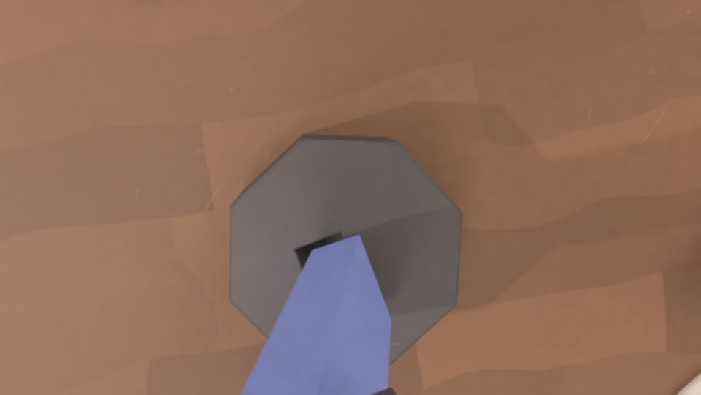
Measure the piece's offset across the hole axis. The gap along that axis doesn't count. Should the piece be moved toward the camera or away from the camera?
away from the camera
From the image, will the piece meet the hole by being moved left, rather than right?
Yes
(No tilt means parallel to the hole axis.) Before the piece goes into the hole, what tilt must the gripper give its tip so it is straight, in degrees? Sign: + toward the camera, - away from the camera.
-2°
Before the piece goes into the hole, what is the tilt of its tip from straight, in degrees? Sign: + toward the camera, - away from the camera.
+2°
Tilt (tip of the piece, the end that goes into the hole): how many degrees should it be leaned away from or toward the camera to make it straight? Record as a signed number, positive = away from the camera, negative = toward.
2°
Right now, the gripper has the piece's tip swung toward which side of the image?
Right
